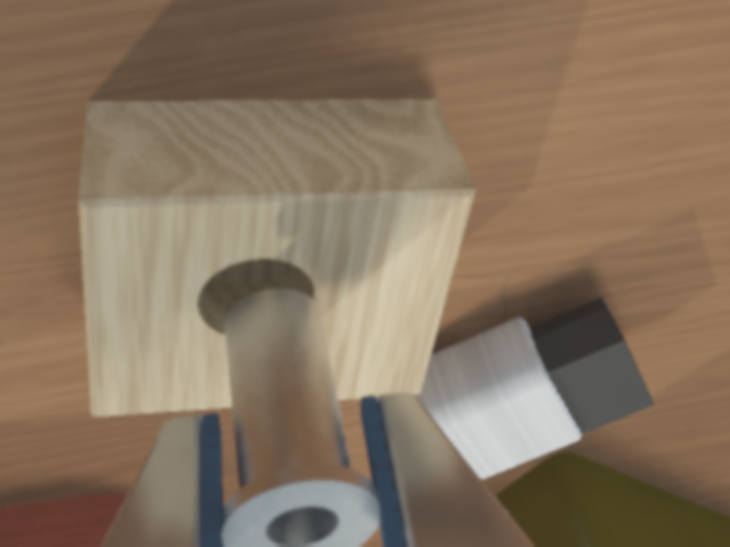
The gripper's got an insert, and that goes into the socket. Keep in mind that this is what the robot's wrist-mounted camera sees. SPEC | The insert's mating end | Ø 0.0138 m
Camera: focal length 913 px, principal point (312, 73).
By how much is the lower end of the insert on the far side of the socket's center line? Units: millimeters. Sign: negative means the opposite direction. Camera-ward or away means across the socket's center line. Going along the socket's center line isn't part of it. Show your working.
Tip at (273, 321), socket at (256, 300)
Gap along the axis ≈ 1.7 mm
Pushed straight in, it lands at (271, 312)
Its miss has a component of 14.6 px away from the camera
Scale that way ≈ 4.66 px/mm
Offset = 14.6 / 4.66 = 3.1 mm
Answer: 3.1
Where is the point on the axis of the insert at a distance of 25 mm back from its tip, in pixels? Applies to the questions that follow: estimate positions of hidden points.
(296, 487)
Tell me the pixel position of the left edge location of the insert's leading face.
(224, 329)
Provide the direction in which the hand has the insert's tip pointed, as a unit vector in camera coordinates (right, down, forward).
[-0.15, -0.58, 0.80]
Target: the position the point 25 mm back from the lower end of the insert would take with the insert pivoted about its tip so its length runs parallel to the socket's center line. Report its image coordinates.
(296, 487)
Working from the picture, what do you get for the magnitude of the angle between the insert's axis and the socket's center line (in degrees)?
0°
